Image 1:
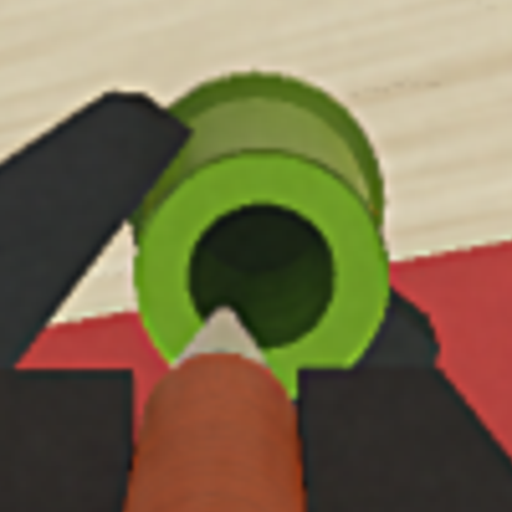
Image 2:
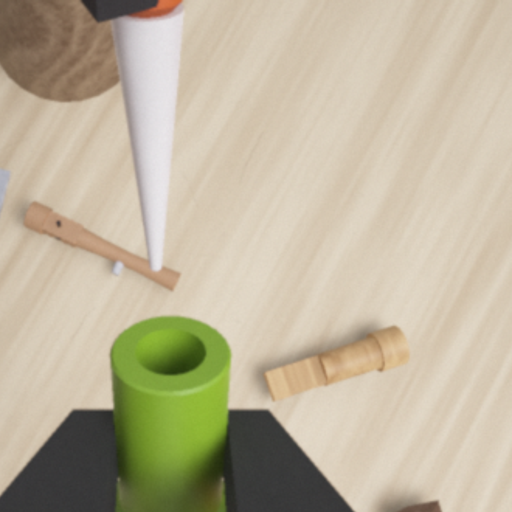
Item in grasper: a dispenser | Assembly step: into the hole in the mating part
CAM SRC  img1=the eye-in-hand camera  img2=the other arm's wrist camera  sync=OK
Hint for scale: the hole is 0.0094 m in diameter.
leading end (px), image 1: (223, 321)
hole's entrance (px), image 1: (261, 276)
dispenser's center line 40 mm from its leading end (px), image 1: (216, 481)
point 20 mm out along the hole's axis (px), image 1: (266, 339)
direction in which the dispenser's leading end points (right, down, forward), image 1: [0.01, -0.20, 0.98]
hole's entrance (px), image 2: (170, 351)
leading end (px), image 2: (155, 267)
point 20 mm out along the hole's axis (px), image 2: (170, 217)
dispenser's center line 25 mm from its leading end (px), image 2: (147, 46)
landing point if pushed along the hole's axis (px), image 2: (157, 359)
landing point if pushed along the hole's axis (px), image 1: (224, 278)
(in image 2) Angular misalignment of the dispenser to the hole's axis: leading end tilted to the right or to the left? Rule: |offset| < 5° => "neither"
neither
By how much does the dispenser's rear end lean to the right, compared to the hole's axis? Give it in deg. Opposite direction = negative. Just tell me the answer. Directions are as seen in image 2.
-1
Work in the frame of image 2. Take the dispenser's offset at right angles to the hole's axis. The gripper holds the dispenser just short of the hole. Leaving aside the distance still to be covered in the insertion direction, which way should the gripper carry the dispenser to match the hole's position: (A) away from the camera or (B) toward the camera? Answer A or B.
A
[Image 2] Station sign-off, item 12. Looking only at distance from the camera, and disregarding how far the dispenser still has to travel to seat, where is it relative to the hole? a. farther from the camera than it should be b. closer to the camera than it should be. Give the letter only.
b
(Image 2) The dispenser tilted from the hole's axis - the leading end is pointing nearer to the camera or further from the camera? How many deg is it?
nearer, 1°
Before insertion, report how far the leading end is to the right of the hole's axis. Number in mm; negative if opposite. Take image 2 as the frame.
-1.8
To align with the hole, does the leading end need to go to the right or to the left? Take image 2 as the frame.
right
